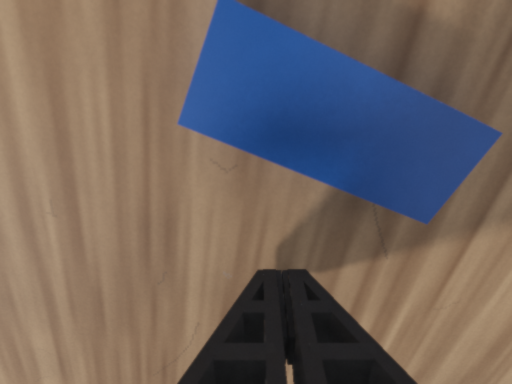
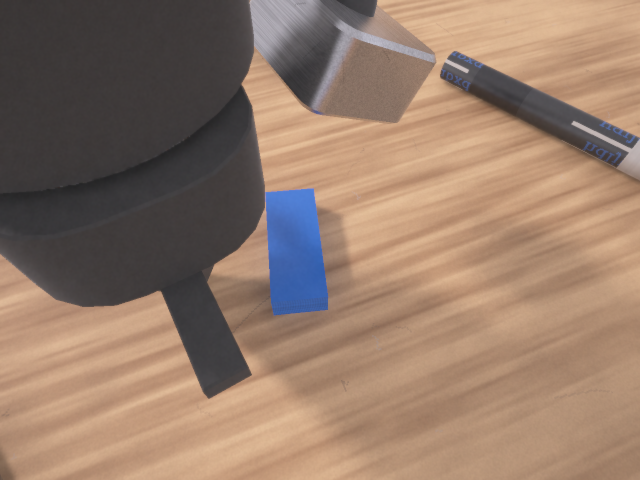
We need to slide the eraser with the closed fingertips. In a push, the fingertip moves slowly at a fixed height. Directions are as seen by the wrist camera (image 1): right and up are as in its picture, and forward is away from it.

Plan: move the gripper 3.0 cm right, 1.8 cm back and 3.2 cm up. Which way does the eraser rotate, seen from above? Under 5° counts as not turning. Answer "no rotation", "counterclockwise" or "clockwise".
counterclockwise

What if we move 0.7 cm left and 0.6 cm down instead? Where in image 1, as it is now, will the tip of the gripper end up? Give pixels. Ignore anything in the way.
(254, 306)

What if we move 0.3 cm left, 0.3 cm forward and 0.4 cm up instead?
(267, 264)
